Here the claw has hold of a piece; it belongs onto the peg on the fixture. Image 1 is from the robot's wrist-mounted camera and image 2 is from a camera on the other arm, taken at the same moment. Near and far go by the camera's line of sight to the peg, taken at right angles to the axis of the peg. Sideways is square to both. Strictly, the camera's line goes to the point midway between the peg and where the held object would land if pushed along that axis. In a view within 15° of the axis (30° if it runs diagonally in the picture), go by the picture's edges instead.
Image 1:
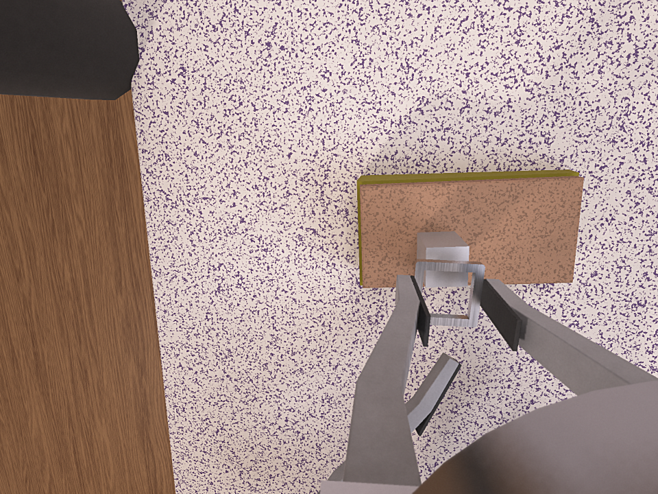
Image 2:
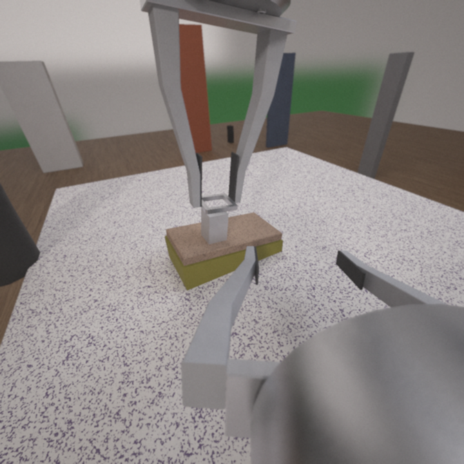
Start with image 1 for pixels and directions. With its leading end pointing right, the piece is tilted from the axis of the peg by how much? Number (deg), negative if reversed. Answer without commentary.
0.5
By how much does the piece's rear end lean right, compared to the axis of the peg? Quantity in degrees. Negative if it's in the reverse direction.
-0.5
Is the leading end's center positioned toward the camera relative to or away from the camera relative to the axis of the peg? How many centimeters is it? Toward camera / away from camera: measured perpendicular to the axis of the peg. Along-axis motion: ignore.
Away, 0.5 cm
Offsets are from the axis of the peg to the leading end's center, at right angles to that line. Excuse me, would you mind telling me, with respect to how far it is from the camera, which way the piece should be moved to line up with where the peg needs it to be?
Nearer the camera
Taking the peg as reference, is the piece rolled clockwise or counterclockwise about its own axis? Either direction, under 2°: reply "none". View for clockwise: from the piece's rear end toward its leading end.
Clockwise
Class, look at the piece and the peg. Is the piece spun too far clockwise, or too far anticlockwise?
clockwise
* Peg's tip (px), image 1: (447, 267)
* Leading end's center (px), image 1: (445, 291)
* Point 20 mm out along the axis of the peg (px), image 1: (457, 283)
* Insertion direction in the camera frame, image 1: [0.05, -0.27, 0.96]
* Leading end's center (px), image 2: (216, 205)
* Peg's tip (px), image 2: (214, 211)
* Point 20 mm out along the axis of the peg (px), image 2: (215, 189)
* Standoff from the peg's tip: 0.9 cm
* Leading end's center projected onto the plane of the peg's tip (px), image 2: (215, 215)
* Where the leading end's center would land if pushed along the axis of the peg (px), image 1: (440, 283)
